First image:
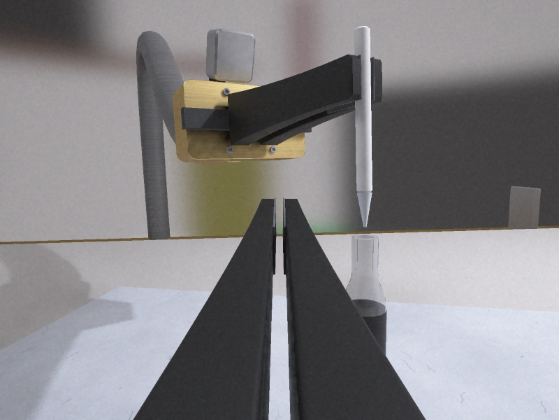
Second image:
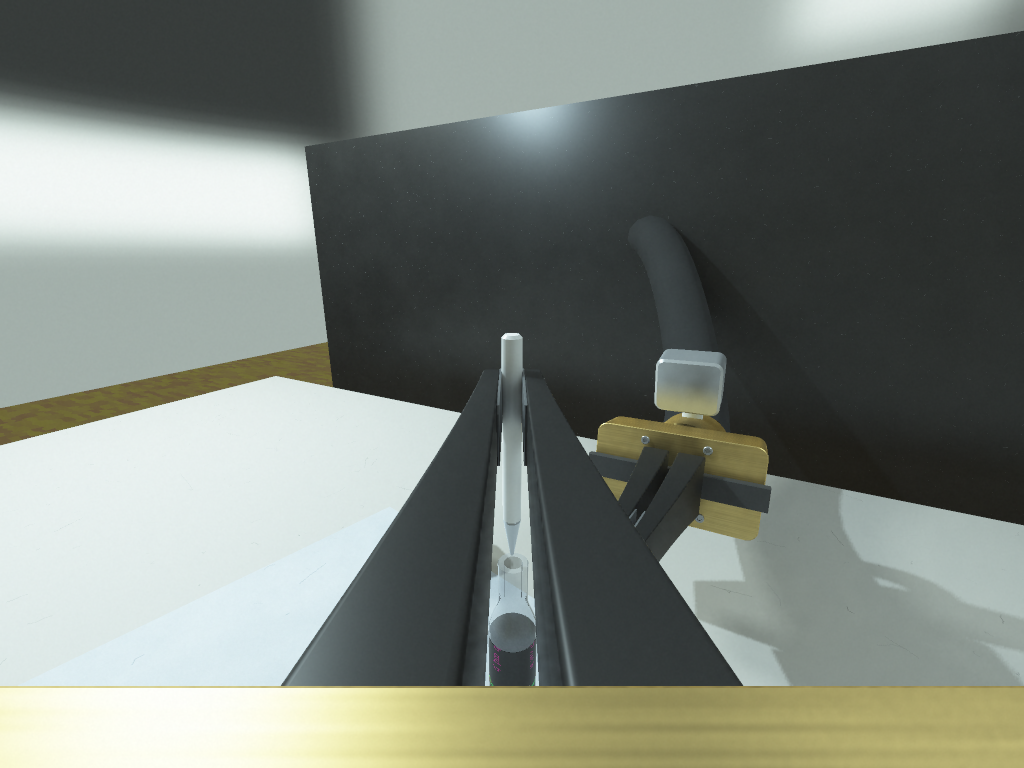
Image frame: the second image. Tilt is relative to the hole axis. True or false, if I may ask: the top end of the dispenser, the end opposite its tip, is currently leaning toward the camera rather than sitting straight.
True
